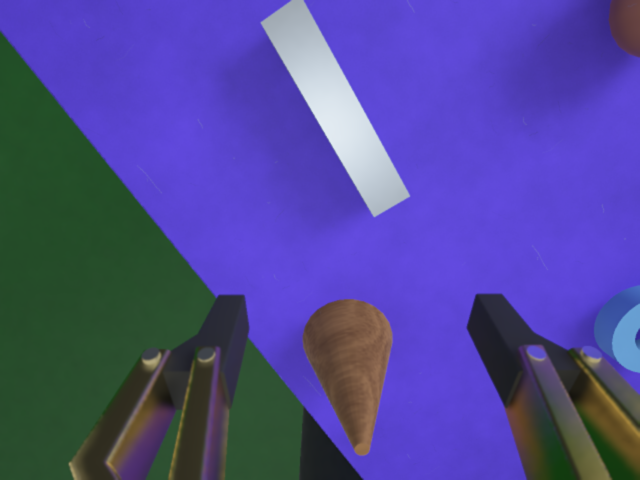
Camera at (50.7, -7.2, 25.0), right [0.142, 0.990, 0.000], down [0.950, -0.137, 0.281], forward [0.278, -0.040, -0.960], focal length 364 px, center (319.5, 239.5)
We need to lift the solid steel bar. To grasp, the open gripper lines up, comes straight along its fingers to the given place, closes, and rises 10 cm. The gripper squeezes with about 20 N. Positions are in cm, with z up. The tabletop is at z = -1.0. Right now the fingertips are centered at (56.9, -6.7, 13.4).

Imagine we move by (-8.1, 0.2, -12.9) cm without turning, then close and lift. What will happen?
It's held firmly, and lifts cleanly.
